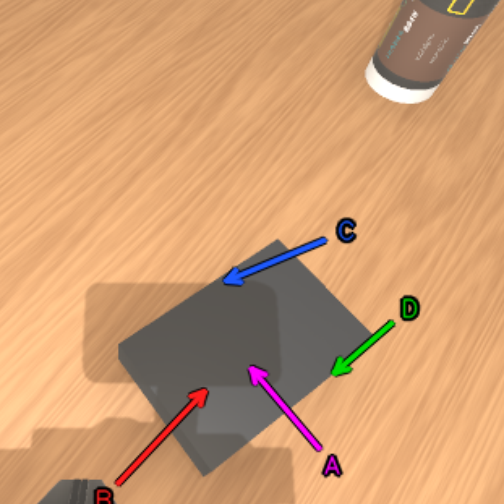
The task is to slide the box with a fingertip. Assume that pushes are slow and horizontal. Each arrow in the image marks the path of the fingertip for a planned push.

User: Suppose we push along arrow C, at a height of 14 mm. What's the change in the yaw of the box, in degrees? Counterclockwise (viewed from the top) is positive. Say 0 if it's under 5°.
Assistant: 26
